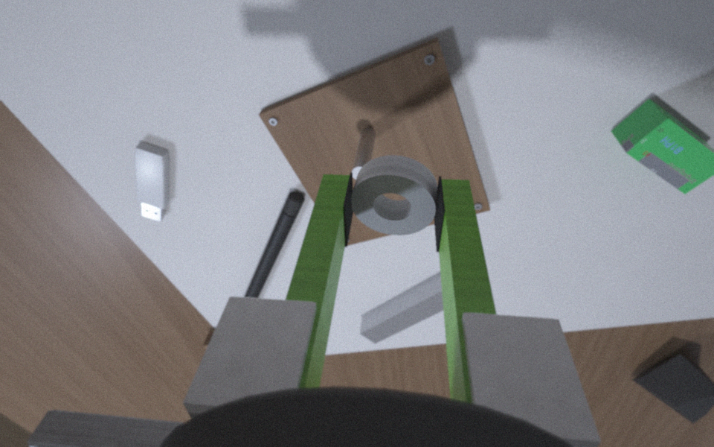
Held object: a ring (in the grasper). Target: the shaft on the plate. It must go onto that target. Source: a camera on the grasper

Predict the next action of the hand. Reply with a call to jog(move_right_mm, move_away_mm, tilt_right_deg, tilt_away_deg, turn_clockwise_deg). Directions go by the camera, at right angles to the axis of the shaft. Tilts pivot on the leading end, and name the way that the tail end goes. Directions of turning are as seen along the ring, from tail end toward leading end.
jog(-13.7, 23.3, 4, -8, 0)
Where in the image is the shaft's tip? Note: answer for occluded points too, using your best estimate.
(360, 174)
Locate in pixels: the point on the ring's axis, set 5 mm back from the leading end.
(394, 198)
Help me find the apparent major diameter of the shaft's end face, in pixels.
17
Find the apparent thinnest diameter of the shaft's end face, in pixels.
14
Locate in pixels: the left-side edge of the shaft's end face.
(351, 172)
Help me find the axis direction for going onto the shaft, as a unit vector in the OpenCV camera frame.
[0.12, -0.65, 0.75]
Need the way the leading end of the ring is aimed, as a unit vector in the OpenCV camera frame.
[0.20, -0.74, 0.64]
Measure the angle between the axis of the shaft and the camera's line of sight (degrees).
35
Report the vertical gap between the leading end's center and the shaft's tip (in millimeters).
38
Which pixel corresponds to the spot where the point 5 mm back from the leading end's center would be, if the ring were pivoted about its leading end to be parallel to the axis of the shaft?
(395, 196)
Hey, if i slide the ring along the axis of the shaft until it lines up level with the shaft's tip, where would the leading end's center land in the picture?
(401, 129)
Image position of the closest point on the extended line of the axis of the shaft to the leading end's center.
(348, 234)
